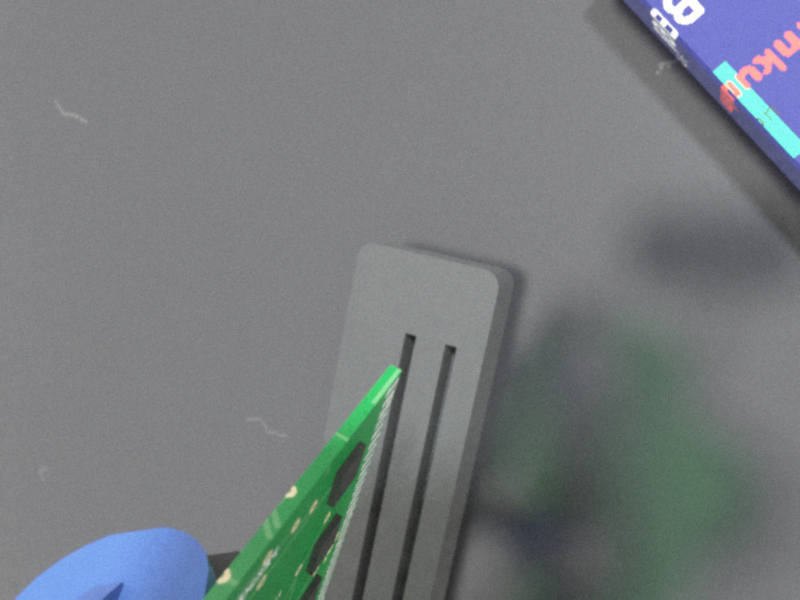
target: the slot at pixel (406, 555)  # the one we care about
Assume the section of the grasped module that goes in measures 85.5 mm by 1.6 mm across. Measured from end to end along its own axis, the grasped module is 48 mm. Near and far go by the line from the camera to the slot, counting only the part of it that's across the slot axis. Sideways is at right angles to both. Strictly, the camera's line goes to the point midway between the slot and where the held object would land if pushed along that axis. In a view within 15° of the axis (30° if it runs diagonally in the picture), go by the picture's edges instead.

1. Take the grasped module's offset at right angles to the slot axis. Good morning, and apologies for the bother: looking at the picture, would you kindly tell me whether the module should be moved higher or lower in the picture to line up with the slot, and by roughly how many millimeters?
Lower, by 8.3 mm

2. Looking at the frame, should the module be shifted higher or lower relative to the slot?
Lower

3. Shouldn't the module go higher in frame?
No

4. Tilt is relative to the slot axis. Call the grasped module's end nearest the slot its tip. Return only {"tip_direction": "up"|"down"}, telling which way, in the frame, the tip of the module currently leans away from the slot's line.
{"tip_direction": "up"}

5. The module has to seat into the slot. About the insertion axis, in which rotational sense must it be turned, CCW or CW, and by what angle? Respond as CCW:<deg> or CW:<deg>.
CCW:14

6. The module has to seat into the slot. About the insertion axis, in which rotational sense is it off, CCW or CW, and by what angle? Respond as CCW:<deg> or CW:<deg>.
CW:14

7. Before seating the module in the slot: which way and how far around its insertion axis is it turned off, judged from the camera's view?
clockwise 14°

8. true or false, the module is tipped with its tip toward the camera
true

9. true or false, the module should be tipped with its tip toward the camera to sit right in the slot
false

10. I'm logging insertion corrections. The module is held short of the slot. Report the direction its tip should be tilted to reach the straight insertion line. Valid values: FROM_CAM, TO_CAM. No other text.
FROM_CAM
